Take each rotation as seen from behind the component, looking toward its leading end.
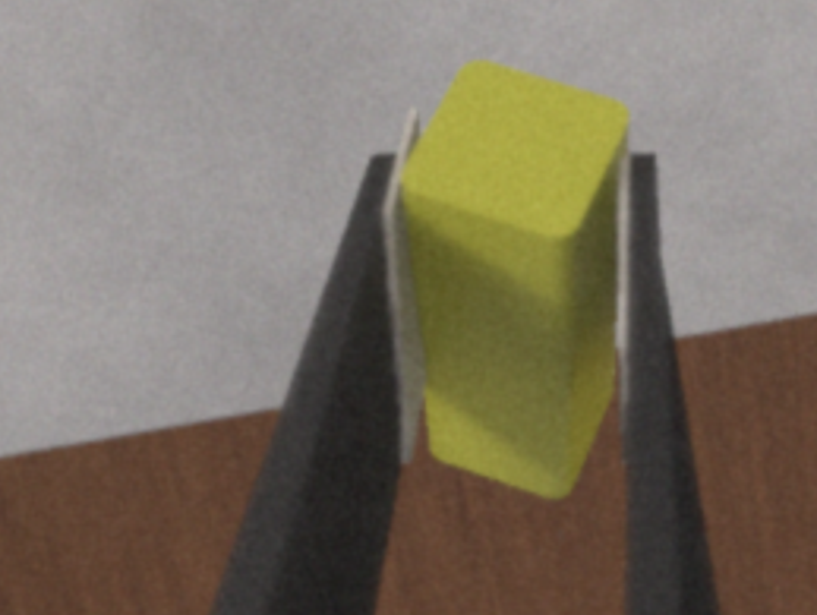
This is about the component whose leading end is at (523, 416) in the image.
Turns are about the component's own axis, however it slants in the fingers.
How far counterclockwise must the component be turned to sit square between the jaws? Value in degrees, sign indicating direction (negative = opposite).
20
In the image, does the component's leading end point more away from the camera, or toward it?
Away
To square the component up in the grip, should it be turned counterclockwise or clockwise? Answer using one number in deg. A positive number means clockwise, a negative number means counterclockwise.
-20
